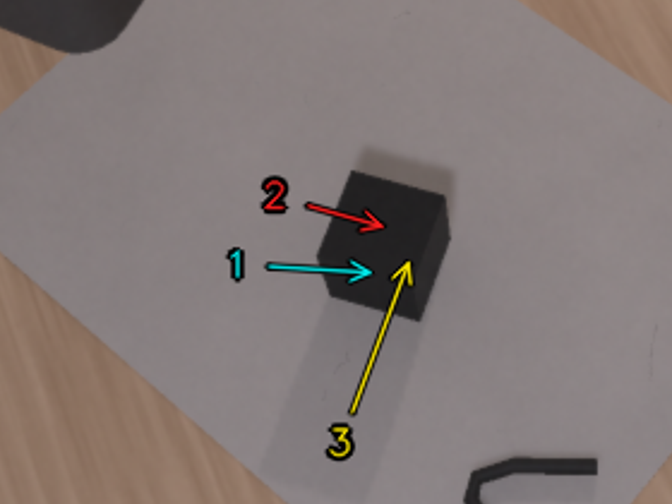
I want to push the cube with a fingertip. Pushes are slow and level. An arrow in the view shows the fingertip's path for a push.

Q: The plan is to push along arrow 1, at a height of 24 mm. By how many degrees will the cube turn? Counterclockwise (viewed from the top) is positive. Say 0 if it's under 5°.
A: 24
